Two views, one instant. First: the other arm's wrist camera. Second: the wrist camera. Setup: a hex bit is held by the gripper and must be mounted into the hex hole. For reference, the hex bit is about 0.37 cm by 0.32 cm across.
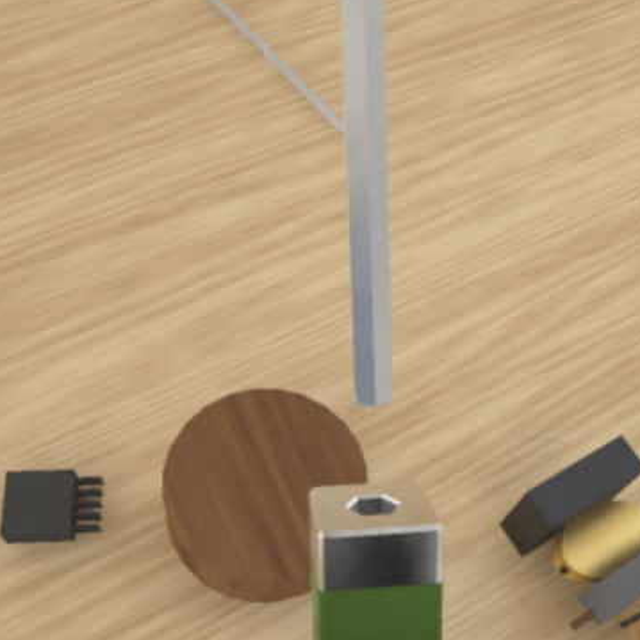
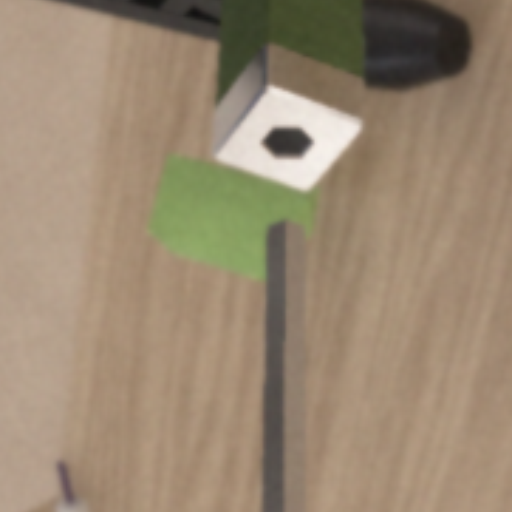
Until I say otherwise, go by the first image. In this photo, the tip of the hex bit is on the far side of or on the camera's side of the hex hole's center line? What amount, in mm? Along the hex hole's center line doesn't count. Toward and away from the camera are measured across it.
0 mm
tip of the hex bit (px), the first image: (373, 401)
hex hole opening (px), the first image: (373, 504)
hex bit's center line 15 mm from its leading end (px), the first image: (368, 226)
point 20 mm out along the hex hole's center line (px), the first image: (372, 282)
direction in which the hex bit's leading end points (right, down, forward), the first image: [0.03, 0.95, 0.30]
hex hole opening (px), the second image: (287, 143)
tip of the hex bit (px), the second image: (285, 230)
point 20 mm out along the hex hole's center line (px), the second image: (283, 336)
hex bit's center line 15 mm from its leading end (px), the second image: (284, 385)
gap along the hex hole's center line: 10 mm
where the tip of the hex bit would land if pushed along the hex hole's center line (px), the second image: (287, 143)
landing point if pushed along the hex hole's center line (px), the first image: (373, 504)
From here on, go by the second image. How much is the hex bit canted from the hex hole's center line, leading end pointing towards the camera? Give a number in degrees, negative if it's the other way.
-1
